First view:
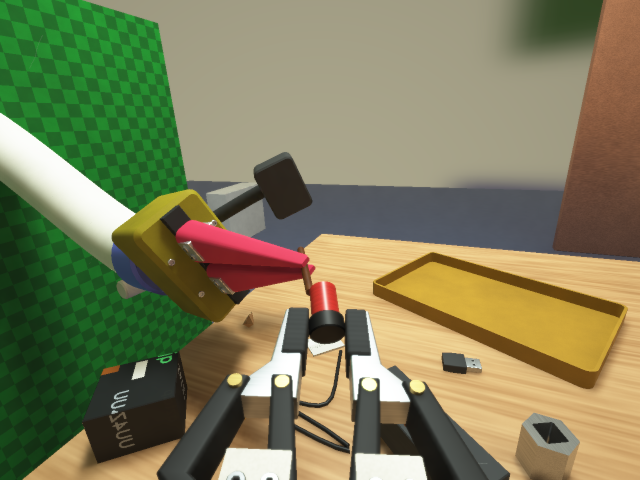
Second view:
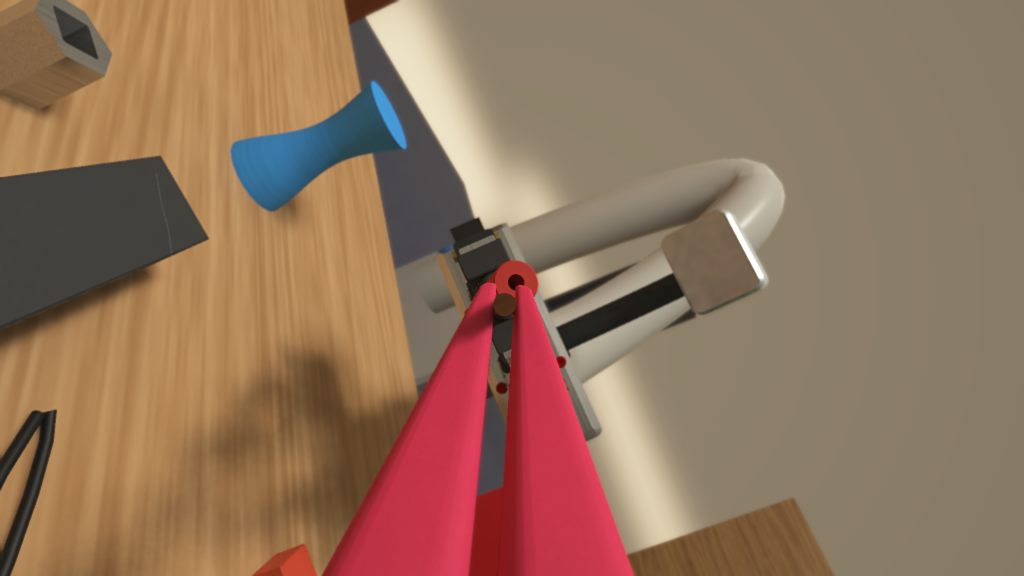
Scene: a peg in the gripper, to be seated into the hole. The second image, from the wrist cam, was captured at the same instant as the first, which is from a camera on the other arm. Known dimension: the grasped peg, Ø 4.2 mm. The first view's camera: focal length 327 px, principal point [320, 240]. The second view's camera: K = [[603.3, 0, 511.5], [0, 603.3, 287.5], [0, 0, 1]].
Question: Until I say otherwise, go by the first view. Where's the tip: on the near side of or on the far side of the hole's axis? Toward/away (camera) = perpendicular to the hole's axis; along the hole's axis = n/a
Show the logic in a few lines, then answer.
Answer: The first view: tip at [310, 292], hole at [322, 289]
The second view: tip at [504, 308], hole at [516, 282]
Let g be the gap along the axis, d the offset away from the first view's camera, and s the offset to the right in the first view
s ≈ -6.1 mm
In the first view it looks -0.8 mm out along the axis: 0.79 g - 0.61 d - 0.02 s = -0.8
In the second view it looks -6.8 mm out along the axis: 0.32 g - 0.85 d + 0.41 s = -6.8
Solving: g = 3.9 mm, d = 6.5 mm
Answer: far side
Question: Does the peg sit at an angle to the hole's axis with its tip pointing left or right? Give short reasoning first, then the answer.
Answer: Tip at [310, 292]
30 mm back along its center line: [303, 260]
If it were straight, that would be at [306, 249]
The difference has a component of 4.9 px left
At about 1.79 px/mm, that's 4.9 / 1.79 = 2.7 mm
Its back end leans asin(2.7 / 30) = 5° that way, so its tip points right
Answer: right
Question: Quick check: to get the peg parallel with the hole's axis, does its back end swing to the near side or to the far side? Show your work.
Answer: Tip at [310, 292]
30 mm back along its center line: [303, 260]
If it were straight, that would be at [306, 249]
The difference has a component of 9.5 px to the far side
At about 1.25 px/mm, that's 9.5 / 1.25 = 7.6 mm
Its back end leans asin(7.6 / 30) = 15° that way, so its tip points to the near side
Answer: near side
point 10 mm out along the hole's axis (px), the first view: [320, 272]
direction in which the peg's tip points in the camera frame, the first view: [0.16, 0.46, -0.87]
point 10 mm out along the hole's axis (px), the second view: [525, 273]
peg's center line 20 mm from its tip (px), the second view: [504, 306]
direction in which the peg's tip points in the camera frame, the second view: [-0.01, 0.05, 1.00]
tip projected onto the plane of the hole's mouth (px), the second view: [501, 311]
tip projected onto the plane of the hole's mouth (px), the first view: [310, 298]
